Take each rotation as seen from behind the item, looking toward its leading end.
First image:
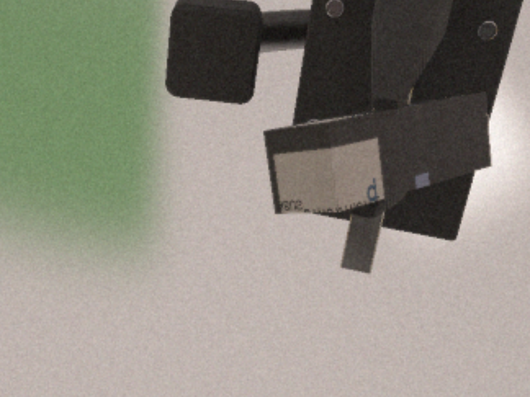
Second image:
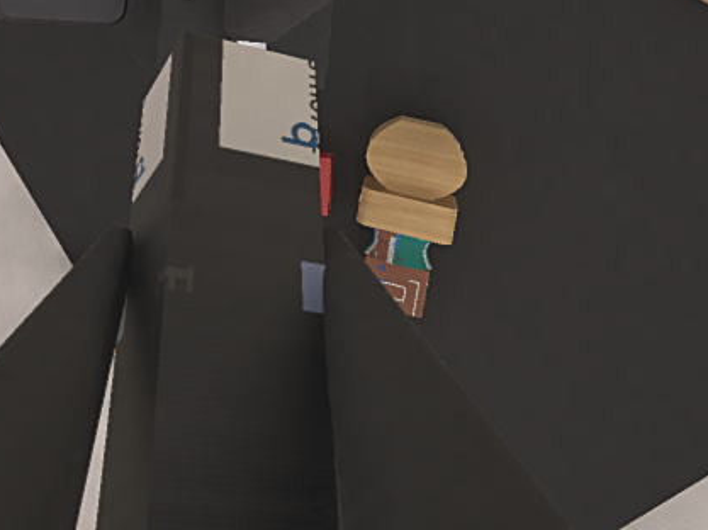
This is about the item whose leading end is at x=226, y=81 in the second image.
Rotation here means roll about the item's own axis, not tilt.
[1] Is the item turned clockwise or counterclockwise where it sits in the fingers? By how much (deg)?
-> clockwise, 22°
